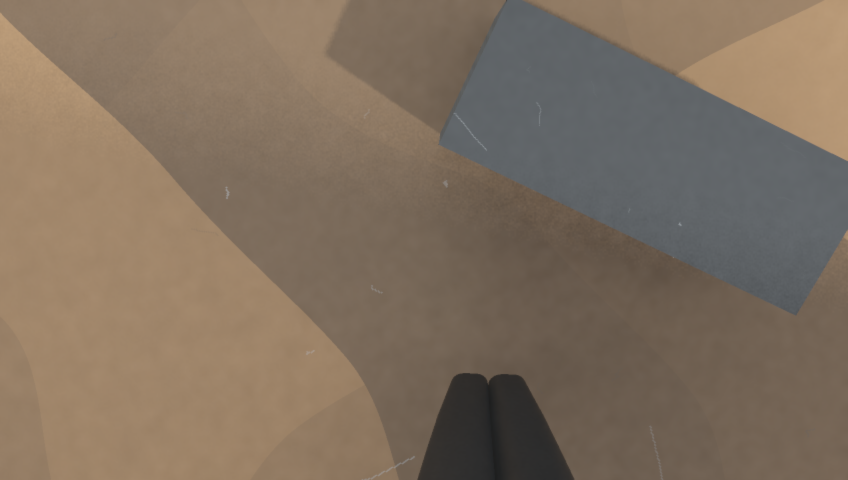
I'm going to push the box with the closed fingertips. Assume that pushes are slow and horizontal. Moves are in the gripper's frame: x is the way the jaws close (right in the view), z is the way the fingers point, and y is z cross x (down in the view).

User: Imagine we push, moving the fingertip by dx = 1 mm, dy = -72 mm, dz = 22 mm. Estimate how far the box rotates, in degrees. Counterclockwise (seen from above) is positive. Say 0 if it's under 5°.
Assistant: -42
